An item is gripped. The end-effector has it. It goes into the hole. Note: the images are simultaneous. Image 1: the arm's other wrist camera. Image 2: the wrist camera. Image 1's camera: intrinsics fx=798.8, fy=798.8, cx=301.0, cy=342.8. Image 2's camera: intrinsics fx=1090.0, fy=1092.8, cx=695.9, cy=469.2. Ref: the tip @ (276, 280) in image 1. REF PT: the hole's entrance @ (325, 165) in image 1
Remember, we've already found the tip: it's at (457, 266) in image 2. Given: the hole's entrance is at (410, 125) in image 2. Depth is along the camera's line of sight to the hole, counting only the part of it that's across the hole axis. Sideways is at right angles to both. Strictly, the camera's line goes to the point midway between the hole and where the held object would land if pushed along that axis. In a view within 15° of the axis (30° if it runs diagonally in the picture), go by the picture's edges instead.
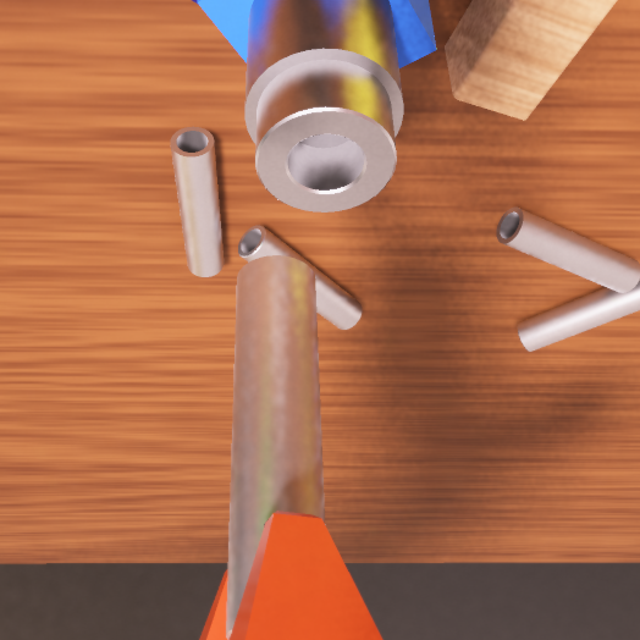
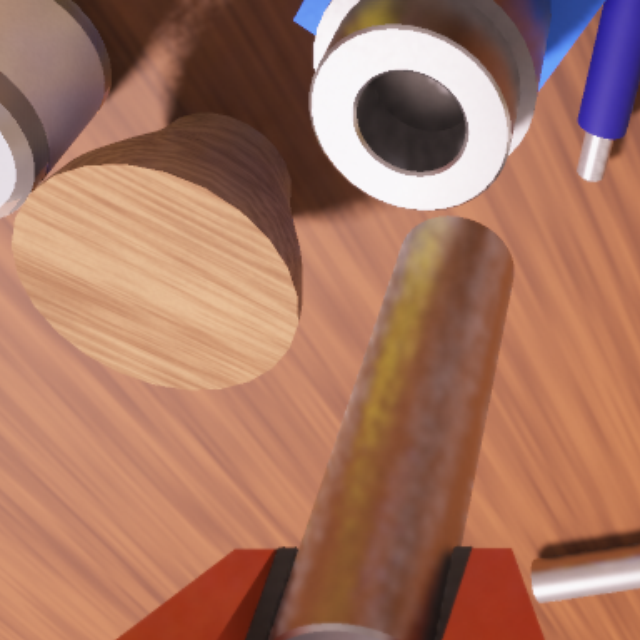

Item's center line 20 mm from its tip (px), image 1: (276, 393)
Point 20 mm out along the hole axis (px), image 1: (329, 261)
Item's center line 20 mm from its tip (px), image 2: (425, 385)
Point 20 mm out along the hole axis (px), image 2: (378, 217)
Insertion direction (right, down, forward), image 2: [-0.02, -0.70, 0.72]
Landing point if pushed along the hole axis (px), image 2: (479, 172)
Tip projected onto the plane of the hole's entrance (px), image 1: (277, 186)

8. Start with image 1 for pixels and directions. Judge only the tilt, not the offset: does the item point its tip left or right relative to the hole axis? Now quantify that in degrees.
1° left

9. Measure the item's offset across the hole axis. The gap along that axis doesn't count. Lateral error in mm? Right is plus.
-8 mm

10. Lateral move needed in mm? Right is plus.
8 mm

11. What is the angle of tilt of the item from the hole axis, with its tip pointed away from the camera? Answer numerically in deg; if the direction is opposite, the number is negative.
0

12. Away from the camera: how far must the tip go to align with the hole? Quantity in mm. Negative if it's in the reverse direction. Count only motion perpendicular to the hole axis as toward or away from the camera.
-5

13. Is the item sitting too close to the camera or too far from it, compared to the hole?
Too far

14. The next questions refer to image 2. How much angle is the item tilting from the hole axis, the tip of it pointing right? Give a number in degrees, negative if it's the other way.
1
